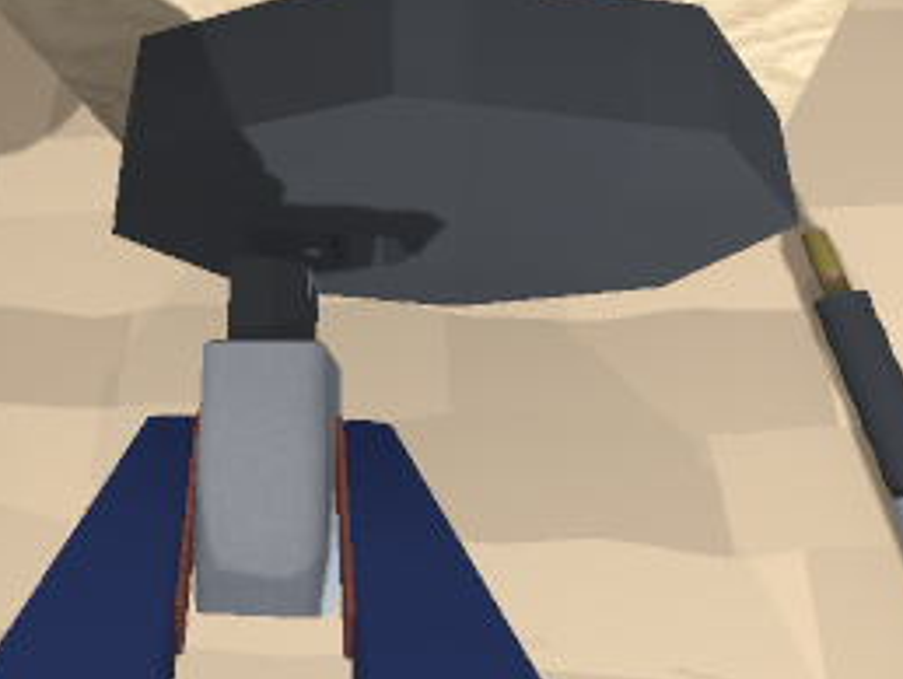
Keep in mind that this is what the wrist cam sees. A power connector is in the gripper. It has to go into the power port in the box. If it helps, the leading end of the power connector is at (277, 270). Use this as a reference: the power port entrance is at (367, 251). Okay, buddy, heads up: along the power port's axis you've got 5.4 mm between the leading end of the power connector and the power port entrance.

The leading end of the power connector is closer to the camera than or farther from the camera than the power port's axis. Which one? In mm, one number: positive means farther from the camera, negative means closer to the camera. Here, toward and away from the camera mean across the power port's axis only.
-8.0
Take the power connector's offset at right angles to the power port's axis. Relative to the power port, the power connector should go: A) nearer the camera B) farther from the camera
B
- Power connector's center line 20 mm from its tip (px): (273, 426)
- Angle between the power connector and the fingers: 41°
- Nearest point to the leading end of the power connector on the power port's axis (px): (367, 288)
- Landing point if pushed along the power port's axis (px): (278, 232)
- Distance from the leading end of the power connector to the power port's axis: 15.0 mm
